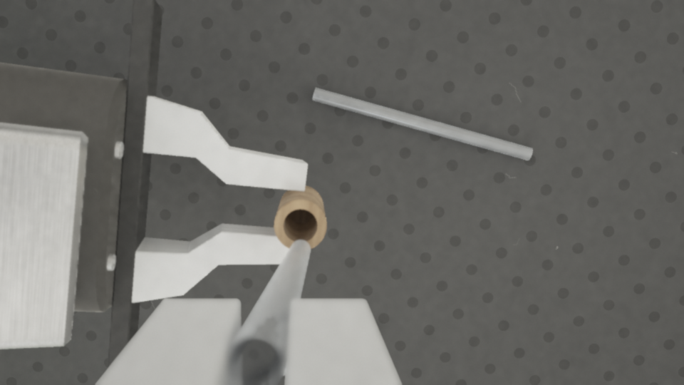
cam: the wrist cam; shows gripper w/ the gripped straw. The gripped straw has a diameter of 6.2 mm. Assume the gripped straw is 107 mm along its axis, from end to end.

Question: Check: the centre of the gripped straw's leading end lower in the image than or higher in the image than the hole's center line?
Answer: Lower
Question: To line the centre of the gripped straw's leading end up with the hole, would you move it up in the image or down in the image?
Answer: Up
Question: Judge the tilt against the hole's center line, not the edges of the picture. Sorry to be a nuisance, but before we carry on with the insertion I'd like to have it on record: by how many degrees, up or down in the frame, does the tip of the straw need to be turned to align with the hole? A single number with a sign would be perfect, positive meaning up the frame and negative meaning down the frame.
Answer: +8°
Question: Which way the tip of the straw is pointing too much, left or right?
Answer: It points too much to the right.
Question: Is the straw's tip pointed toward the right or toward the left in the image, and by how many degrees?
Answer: Toward the right, 2°
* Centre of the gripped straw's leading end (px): (300, 249)
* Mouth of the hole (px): (300, 225)
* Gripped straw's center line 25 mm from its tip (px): (296, 260)
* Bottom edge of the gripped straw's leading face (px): (300, 259)
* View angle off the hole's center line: 12 degrees
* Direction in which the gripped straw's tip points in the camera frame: [-0.03, 0.00, 1.00]
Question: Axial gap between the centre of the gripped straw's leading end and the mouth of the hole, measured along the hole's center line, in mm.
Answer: Can't tell exactly when looking along the axis: about 0 to 7 mm. A side view would settle it.
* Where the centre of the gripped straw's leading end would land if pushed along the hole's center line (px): (300, 248)
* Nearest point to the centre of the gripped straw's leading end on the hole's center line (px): (300, 226)
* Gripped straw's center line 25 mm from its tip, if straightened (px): (299, 274)
